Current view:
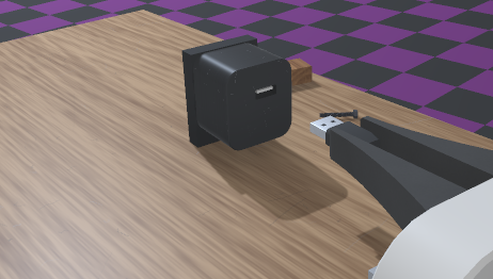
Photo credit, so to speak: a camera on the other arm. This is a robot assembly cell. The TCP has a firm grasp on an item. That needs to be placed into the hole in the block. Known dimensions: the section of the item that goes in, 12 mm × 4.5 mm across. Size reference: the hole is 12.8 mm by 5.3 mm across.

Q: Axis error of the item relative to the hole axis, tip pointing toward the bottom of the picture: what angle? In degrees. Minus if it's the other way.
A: 0
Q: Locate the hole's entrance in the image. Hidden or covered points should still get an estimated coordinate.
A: [265, 92]
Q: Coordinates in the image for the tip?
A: [320, 123]
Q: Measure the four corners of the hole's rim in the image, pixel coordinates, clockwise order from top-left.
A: [255, 90], [276, 84], [276, 93], [255, 100]
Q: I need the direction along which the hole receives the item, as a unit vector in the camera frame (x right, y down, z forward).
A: [-0.56, -0.37, 0.74]
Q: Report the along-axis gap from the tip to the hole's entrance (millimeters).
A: 43 mm
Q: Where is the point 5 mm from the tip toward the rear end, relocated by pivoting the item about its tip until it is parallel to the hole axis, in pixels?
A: [327, 127]
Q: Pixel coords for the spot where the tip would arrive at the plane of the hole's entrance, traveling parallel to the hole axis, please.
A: [264, 94]
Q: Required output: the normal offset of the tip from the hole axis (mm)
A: 1 mm
